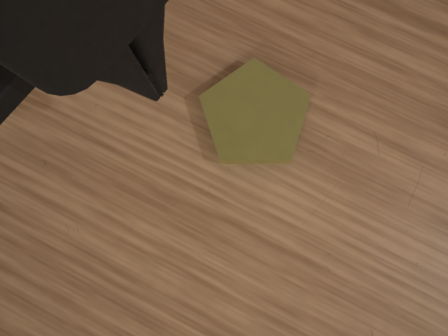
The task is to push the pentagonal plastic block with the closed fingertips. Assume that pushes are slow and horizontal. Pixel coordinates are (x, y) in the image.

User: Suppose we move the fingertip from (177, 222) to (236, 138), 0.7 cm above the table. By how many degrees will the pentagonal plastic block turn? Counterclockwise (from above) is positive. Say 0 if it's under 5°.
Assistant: 0
